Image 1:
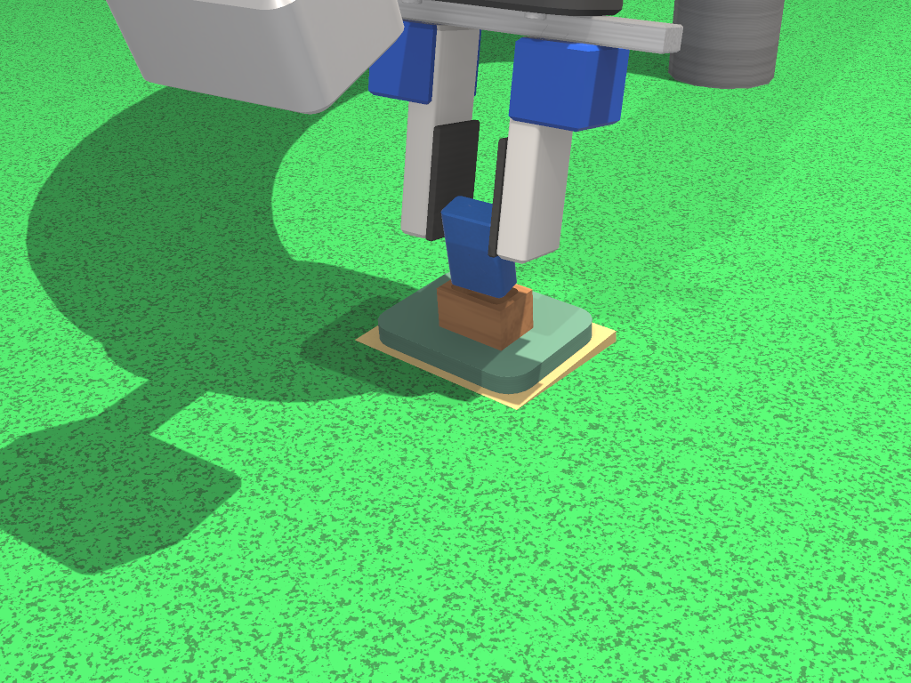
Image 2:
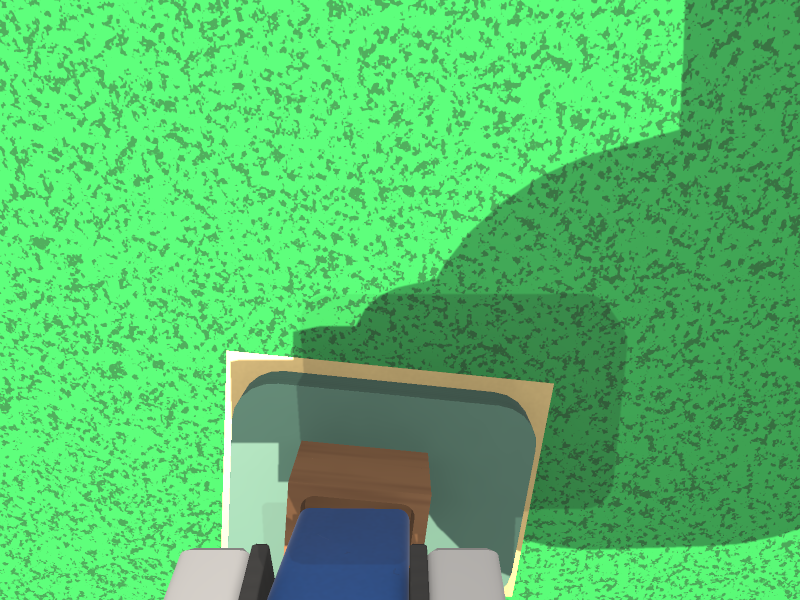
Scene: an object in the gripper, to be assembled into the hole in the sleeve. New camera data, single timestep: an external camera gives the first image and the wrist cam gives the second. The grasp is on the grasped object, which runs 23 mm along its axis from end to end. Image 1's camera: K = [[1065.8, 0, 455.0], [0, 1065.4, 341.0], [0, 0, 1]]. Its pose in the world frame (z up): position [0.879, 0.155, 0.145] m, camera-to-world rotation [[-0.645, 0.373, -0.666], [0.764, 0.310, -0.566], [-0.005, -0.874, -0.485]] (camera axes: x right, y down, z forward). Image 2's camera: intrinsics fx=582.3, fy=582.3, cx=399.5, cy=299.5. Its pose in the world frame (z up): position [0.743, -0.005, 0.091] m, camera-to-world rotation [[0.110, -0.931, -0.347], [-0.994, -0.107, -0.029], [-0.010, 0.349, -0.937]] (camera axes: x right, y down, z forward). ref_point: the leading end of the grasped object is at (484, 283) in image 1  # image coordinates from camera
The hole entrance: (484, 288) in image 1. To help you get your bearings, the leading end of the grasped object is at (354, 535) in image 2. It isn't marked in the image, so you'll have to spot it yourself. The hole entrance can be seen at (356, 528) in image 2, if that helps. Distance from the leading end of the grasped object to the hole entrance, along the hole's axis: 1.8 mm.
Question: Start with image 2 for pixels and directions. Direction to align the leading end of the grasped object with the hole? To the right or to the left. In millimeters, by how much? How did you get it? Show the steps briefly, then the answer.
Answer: Leading end at (354, 535), hole at (356, 528)
Gap along the axis ≈ 1.8 mm
Pushed straight in, it lands at (355, 527)
Its miss has a component of 0.9 px to the left
Scale that way ≈ 6.49 px/mm
Offset = 0.9 / 6.49 = 0.1 mm
Answer: 0.1 mm right

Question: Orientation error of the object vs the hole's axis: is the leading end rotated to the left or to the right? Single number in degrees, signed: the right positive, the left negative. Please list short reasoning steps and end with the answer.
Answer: Leading end at (354, 535)
10 mm back along its center line: (347, 575)
If it were straight, that would be at (348, 584)
The difference has a component of 2.7 px to the left
At about 7.45 px/mm, that's 2.7 / 7.45 = 0.4 mm
Its tail end leans asin(0.4 / 10) = 2° that way, so its leading end points to the right
Answer: 2

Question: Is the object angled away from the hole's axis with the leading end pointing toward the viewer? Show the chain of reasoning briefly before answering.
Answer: If it were straight, the object would be seen about 38° from end-on
It's seen about 30° from end-on
Its tail end leans 38 - 30 = 8° toward the viewer, so its leading end points away from the viewer
Answer: no

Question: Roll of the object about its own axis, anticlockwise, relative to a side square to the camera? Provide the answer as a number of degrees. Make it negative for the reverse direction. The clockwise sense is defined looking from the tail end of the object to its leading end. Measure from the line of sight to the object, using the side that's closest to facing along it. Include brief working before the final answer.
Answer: Across its leading end, its midline runs from (302, 534) to (405, 535)
Square to the camera, that would run from (303, 526) to (405, 544)
So it's rolled about 10° anticlockwise
Answer: 10

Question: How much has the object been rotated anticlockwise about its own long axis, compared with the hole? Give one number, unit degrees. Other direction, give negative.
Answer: 6
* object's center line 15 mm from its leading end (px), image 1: (478, 236)
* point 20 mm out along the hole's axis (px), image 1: (481, 221)
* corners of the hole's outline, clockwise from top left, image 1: (447, 287), (470, 272), (521, 290), (498, 306)
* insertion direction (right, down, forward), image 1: [0.05, 0.84, 0.53]
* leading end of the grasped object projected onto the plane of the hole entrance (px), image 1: (484, 289)
